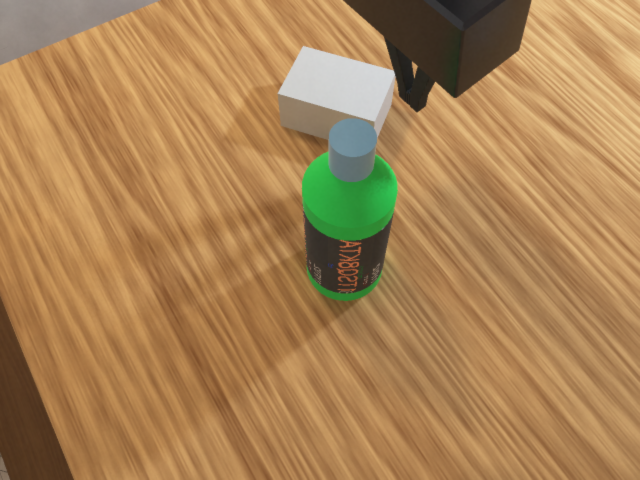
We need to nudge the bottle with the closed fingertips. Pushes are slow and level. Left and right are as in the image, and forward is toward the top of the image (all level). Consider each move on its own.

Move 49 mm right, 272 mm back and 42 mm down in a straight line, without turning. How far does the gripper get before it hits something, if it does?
About 106 mm

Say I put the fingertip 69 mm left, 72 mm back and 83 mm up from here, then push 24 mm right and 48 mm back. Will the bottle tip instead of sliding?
Yes

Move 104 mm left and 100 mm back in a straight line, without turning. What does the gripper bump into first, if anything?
The bottle
